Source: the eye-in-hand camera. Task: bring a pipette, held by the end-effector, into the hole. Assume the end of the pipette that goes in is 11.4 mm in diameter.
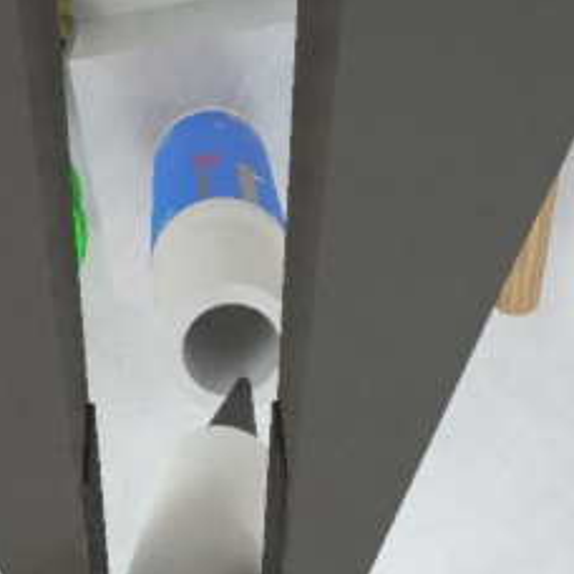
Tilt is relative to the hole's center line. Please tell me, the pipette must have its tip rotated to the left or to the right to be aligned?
To the left.

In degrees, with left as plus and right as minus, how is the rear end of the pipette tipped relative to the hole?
+8°

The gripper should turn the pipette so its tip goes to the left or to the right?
So the tip goes to the left.

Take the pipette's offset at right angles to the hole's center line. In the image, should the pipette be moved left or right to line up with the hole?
Left

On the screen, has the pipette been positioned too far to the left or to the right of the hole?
It has been positioned too far to the right.

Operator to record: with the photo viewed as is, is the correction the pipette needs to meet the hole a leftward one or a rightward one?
Leftward

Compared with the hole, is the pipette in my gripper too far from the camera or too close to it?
It's too far from the camera.
